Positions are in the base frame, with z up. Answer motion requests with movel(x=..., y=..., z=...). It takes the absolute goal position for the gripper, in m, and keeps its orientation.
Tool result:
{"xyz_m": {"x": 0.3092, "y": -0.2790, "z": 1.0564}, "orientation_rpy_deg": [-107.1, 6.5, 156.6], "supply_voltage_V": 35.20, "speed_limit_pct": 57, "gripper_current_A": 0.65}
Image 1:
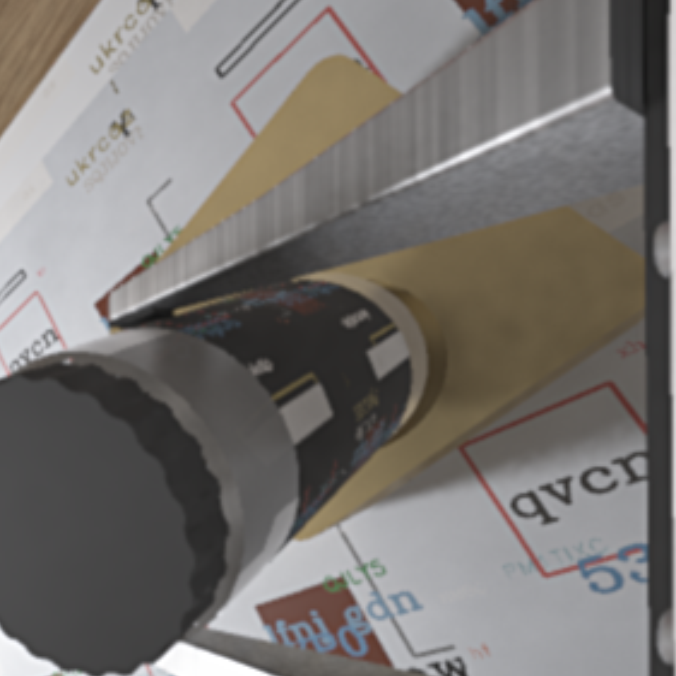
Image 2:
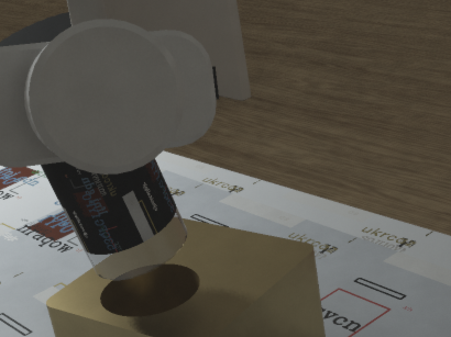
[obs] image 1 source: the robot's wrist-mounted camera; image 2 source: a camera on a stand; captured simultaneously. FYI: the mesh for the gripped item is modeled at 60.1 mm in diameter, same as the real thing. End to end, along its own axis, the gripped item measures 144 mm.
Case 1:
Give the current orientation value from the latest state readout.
[-107.1, 6.5, 156.6]

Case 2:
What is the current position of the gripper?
{"x": 0.3092, "y": -0.2790, "z": 1.0564}
